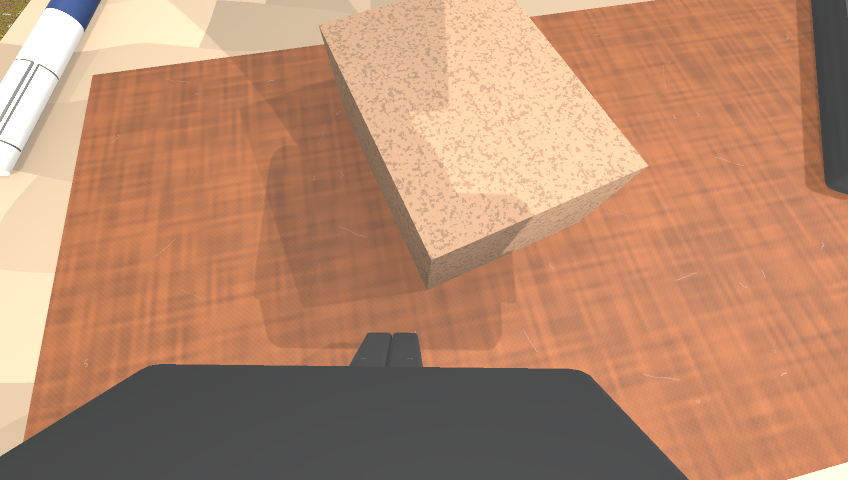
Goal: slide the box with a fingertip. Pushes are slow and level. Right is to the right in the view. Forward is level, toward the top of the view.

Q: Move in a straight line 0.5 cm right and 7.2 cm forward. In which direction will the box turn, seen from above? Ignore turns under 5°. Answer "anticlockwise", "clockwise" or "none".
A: none
